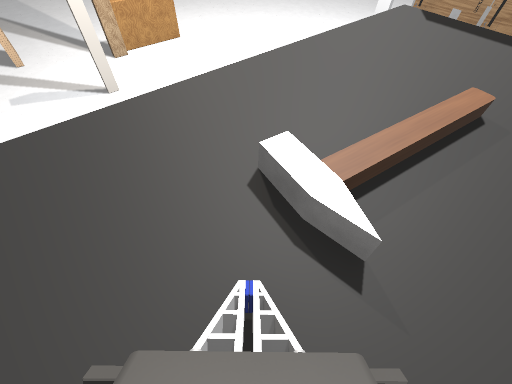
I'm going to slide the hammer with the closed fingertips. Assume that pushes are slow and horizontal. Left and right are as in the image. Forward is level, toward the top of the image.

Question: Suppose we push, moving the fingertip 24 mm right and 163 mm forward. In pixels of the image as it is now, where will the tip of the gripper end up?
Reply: [275, 125]

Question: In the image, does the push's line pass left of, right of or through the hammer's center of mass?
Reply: Left of it

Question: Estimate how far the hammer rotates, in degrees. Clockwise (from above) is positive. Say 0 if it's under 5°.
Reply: 29
